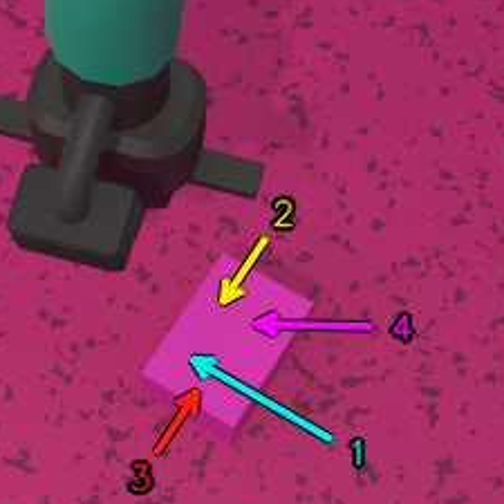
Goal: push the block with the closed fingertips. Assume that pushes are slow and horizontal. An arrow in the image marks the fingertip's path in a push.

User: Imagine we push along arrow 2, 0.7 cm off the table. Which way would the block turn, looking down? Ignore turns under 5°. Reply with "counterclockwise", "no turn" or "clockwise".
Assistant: counterclockwise
